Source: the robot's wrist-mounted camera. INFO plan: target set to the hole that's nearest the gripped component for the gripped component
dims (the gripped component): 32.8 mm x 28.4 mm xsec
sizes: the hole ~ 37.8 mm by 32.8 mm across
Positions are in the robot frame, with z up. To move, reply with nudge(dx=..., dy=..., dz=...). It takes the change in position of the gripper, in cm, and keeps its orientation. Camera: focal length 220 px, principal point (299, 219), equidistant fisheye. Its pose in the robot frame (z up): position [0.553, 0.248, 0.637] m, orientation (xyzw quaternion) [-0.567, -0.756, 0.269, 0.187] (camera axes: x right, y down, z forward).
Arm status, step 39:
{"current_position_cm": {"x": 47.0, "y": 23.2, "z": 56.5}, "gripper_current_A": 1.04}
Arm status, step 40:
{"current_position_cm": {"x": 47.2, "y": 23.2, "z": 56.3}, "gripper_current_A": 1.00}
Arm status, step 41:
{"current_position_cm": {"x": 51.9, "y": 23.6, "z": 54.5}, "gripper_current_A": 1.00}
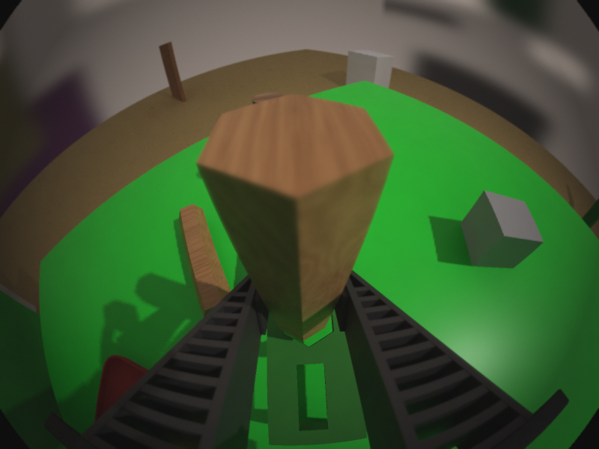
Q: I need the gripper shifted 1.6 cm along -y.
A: nudge(dx=0.0, dy=-1.6, dz=0.0)

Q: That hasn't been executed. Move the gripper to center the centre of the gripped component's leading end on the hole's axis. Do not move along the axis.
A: nudge(dx=-0.1, dy=0.4, dz=0.0)
